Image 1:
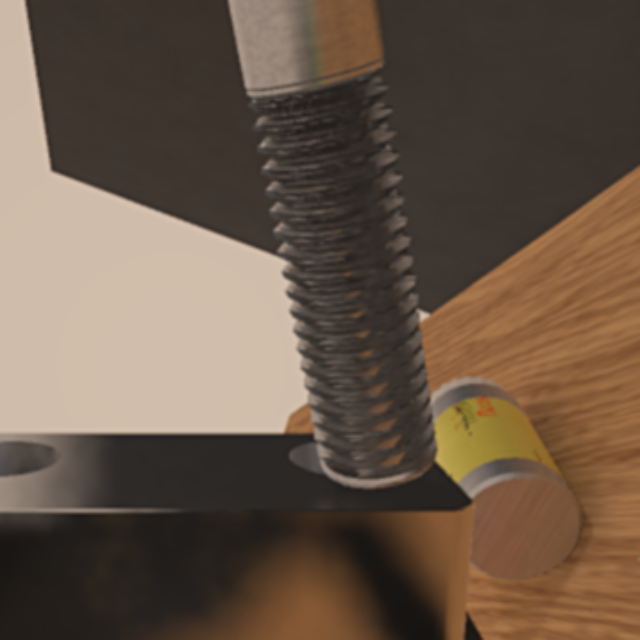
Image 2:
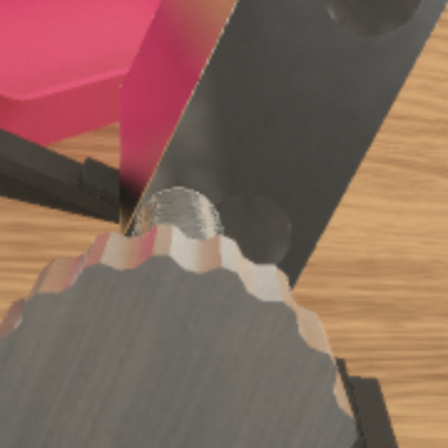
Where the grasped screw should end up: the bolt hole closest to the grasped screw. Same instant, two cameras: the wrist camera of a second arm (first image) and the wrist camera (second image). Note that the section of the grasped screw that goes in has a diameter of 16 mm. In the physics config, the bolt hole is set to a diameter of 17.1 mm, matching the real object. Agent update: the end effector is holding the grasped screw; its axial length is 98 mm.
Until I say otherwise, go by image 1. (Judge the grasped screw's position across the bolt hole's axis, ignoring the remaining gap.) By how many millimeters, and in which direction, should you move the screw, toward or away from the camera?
12.3 mm away from the camera

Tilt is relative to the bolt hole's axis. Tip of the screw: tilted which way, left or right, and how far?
11° to the right

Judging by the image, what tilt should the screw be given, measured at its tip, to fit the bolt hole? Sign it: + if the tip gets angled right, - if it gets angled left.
-11°

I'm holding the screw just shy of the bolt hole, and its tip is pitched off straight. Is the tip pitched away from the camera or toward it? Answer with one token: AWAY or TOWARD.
AWAY

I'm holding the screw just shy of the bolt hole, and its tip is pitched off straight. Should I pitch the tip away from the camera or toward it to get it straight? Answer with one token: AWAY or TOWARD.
TOWARD

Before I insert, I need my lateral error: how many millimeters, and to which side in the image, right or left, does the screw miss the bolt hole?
4.4 mm, right
